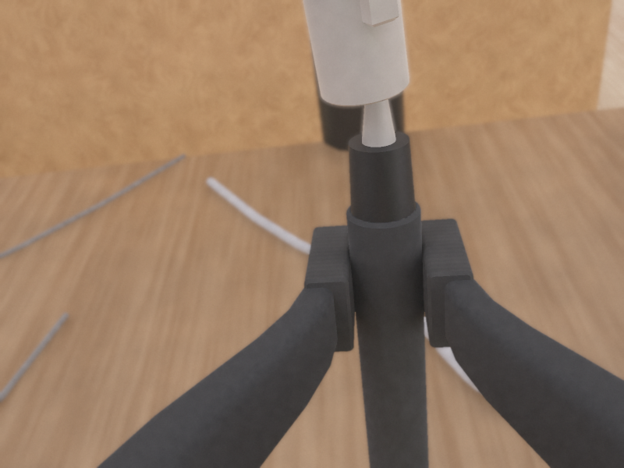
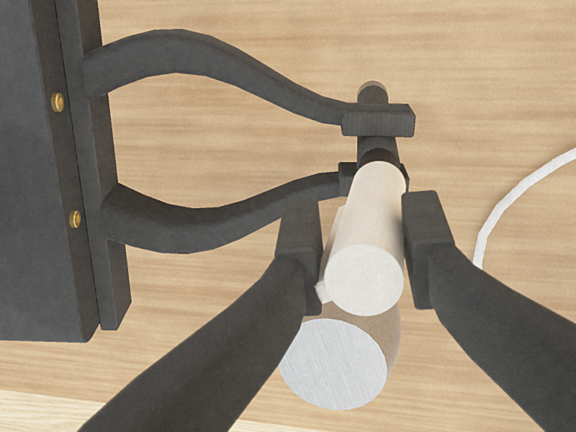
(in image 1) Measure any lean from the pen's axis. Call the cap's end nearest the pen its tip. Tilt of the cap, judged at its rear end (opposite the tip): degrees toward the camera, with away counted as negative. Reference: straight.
5°

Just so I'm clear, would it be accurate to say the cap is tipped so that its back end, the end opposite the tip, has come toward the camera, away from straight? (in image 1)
Yes

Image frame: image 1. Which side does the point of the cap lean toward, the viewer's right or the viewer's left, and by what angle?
The viewer's right, 4°

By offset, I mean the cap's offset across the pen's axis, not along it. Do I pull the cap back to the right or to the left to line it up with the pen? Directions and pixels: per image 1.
right

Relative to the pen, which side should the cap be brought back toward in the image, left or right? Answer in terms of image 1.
Right
